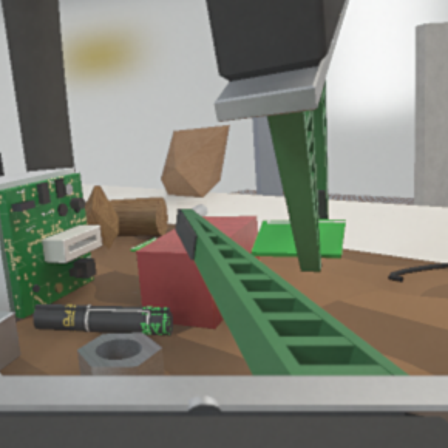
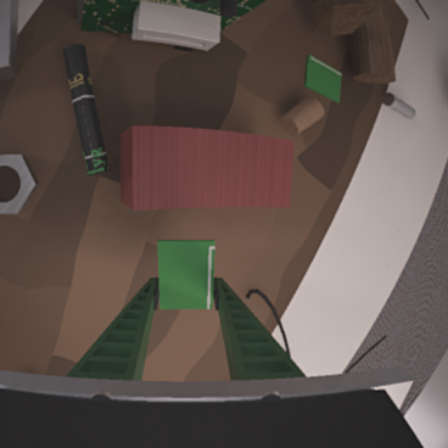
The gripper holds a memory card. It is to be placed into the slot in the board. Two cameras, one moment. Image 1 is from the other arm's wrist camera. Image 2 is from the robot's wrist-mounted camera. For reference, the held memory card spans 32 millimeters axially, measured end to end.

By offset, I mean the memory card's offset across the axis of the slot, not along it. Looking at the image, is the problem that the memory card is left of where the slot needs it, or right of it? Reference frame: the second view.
It's right of it.

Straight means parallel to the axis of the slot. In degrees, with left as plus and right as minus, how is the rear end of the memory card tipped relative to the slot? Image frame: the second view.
-3°

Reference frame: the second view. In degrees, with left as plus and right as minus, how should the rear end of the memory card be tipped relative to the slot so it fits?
+3°

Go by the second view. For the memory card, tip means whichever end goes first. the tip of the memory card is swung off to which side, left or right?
left
